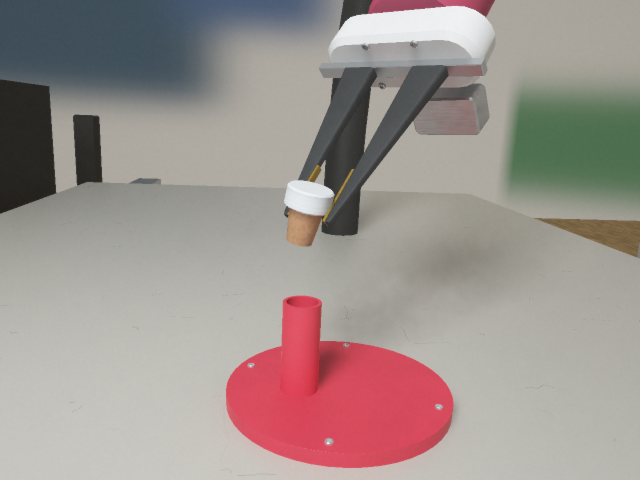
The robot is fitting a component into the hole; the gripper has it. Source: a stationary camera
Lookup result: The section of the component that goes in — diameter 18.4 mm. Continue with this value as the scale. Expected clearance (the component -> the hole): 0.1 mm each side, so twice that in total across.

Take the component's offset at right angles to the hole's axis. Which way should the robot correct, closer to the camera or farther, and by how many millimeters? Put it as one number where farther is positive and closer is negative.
+4.3 mm

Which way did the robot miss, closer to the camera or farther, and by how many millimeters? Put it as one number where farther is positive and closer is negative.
-4.3 mm

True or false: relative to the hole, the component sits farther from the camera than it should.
False

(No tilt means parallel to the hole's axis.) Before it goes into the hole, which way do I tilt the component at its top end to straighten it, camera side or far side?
Far side

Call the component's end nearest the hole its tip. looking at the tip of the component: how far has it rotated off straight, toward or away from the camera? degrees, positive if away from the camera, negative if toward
+8°

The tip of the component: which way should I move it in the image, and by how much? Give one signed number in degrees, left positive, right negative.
-10°

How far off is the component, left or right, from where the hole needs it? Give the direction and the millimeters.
3.1 mm left

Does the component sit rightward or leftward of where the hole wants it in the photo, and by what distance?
Leftward, 3.1 mm
